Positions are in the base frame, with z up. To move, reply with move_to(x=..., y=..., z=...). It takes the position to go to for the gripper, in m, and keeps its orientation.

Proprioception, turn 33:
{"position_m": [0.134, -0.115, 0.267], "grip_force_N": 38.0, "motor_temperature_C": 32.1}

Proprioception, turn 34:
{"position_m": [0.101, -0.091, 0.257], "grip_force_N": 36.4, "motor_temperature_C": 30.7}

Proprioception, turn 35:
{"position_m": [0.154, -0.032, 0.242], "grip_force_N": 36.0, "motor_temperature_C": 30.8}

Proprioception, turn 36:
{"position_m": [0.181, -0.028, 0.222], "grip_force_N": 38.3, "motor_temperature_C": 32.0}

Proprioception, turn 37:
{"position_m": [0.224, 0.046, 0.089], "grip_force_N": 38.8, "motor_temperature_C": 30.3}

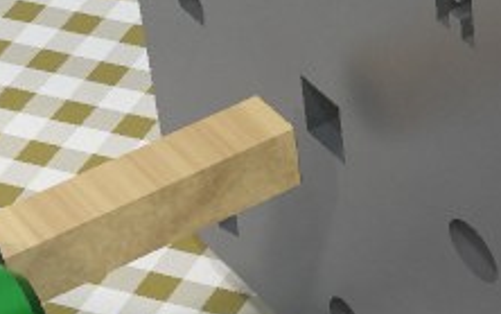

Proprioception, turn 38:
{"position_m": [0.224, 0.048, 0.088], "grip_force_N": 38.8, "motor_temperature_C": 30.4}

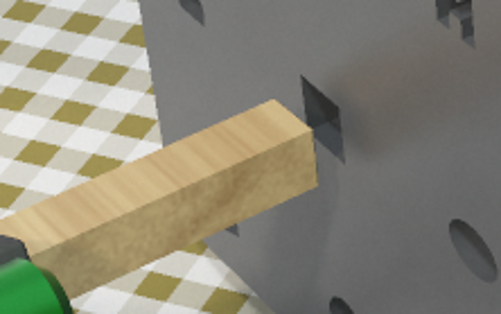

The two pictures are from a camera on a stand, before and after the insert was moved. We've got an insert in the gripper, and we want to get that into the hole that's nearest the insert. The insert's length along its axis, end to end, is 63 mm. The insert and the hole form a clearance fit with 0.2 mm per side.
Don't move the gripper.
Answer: move_to(x=0.224, y=0.048, z=0.088)
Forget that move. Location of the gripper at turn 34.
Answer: [0.101, -0.091, 0.257]
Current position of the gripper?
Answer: [0.224, 0.048, 0.088]
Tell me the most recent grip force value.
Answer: 38.8 N
